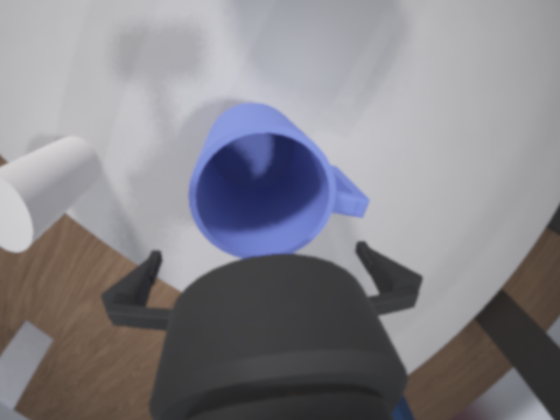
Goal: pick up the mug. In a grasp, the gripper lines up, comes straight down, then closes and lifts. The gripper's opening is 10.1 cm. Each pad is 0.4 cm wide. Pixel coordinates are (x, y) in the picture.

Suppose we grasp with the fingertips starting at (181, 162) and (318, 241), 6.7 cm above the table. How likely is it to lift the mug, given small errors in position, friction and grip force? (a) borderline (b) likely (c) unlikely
a
